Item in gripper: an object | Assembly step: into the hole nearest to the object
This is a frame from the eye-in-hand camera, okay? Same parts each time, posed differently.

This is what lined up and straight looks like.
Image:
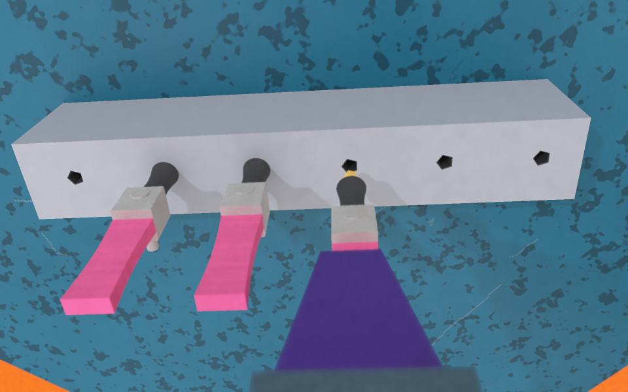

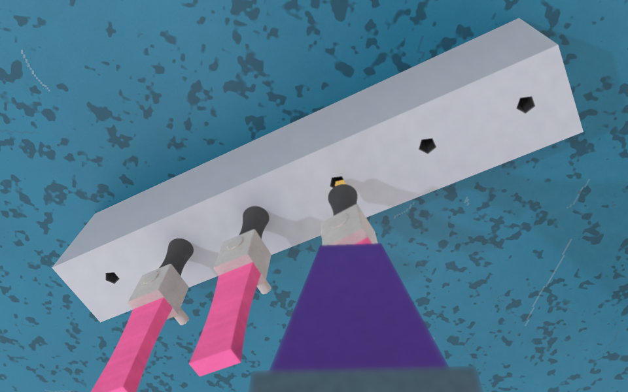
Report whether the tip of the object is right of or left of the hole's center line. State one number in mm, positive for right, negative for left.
0.9
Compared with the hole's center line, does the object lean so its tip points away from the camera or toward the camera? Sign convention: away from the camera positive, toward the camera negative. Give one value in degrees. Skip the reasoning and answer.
2
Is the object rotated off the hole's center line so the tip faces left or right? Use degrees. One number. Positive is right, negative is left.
-5
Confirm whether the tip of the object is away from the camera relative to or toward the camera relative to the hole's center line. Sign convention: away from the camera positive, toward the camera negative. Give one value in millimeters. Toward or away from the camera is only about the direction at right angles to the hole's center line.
-0.6
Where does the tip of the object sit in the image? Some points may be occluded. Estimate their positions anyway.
(340, 185)
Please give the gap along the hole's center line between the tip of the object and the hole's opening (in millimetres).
2.5 mm

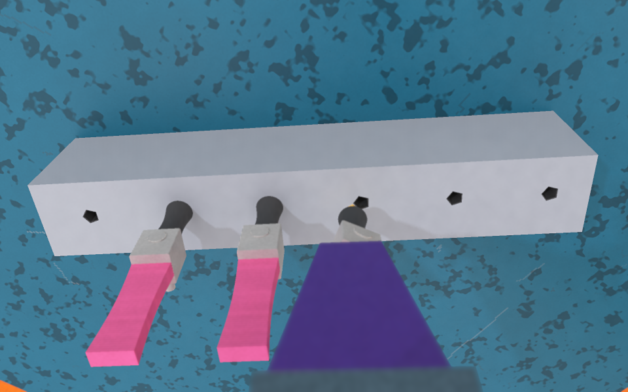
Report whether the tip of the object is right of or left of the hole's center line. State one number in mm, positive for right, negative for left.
-3.1
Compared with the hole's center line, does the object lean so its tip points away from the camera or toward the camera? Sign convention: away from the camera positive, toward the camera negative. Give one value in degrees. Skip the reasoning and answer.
11
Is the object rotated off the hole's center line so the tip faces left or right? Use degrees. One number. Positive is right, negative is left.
0
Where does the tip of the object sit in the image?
(351, 210)
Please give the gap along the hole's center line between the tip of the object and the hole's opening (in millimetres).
4.0 mm

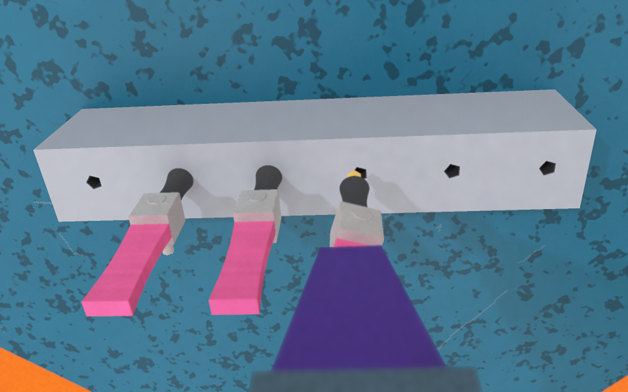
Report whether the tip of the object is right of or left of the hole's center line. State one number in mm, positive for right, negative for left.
-1.7
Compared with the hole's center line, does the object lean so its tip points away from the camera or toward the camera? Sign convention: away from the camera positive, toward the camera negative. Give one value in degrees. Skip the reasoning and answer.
0
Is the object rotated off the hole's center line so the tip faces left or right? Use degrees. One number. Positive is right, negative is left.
0
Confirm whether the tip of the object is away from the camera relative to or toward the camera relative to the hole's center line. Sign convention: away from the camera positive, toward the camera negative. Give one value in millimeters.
-4.2
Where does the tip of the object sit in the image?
(354, 175)
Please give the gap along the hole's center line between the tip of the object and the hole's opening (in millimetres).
9.0 mm

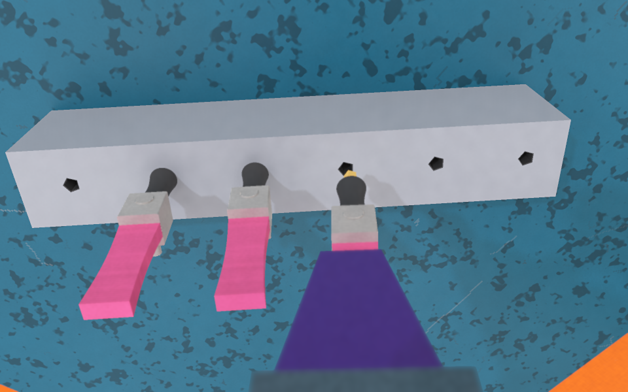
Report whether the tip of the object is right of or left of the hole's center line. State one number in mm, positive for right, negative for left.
0.8
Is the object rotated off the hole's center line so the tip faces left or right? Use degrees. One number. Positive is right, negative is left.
4
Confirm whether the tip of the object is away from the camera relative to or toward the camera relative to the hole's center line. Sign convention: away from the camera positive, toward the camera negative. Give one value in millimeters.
-3.0
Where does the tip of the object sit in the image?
(350, 175)
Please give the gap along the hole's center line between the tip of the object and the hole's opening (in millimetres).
10.7 mm

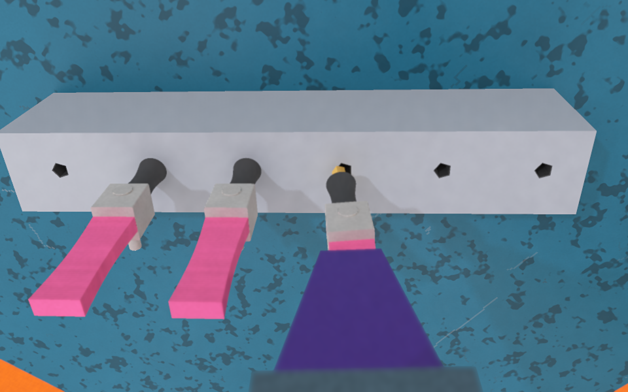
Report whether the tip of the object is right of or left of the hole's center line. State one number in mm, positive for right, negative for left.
-1.5
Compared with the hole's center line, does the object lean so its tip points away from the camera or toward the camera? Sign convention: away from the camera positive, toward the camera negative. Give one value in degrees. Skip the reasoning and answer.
-1
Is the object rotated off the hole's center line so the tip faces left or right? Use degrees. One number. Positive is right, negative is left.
-6
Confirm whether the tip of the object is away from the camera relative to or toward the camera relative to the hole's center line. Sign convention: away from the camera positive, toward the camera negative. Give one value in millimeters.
0.1
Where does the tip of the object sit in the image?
(338, 171)
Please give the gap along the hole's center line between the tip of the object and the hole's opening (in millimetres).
0.3 mm

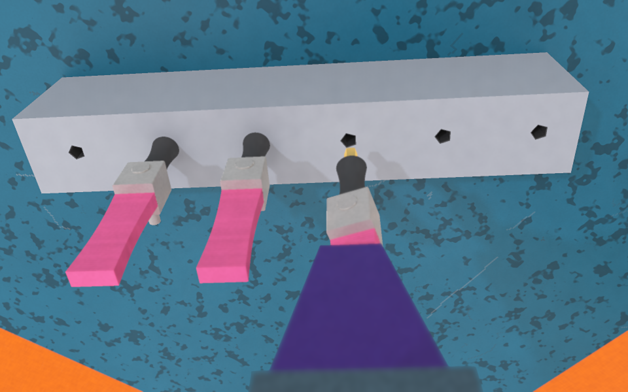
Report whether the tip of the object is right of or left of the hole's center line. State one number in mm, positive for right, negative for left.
0.3
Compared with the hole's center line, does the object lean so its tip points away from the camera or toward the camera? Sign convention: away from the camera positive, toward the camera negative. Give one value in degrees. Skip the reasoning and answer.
-5
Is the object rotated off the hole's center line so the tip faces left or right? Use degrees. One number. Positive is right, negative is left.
0
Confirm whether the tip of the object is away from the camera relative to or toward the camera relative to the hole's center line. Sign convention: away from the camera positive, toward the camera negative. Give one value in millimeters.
-2.0
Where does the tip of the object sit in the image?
(350, 152)
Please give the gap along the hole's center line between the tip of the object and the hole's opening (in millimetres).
11.4 mm

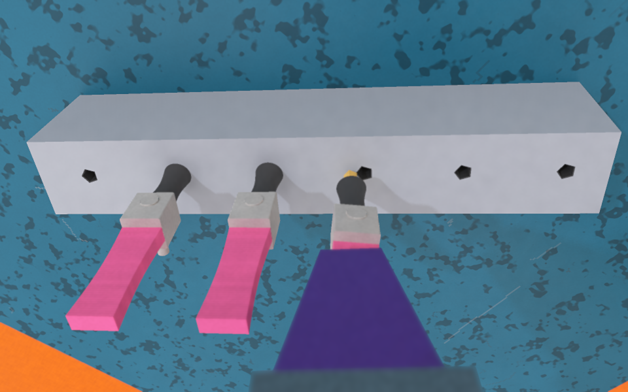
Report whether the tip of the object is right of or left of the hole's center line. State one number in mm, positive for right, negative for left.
-4.0
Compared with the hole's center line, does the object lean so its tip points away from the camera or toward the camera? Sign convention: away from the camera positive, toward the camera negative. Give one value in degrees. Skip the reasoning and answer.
4
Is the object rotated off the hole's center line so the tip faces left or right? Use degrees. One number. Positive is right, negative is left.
-3
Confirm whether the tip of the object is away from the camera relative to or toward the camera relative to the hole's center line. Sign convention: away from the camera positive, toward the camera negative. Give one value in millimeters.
0.0
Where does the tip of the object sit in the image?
(350, 175)
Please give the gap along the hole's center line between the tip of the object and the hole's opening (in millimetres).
1.6 mm
